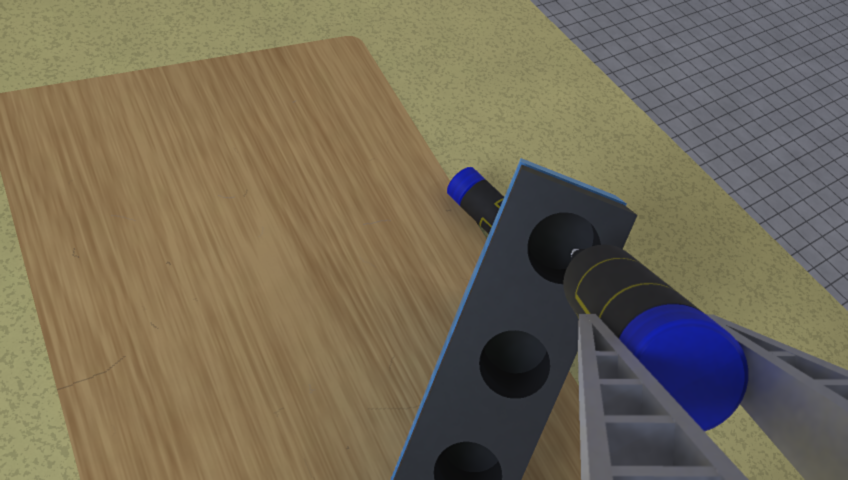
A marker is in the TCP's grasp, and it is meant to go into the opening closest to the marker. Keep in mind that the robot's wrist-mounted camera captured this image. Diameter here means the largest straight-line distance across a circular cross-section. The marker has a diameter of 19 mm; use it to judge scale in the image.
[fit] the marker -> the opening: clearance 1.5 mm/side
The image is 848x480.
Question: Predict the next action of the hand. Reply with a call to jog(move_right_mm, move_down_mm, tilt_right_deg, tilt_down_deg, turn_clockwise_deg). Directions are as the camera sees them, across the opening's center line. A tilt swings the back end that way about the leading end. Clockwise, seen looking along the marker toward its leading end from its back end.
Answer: jog(-2.9, -0.1, -5, -1, 0)

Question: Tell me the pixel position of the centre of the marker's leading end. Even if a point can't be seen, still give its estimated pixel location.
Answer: (575, 252)

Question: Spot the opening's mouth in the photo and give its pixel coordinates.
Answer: (563, 248)

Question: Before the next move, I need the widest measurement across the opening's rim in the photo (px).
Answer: 74 px

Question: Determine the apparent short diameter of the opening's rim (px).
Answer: 71 px

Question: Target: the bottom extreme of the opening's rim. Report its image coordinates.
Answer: (563, 284)

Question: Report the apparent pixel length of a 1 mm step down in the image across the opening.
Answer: 3.3

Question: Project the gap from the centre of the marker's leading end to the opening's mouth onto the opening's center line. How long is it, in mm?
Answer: Unclear from nearly end-on: about 1 to 27 mm. A look from the side would settle it.

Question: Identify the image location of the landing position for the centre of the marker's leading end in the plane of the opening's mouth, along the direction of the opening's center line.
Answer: (573, 249)
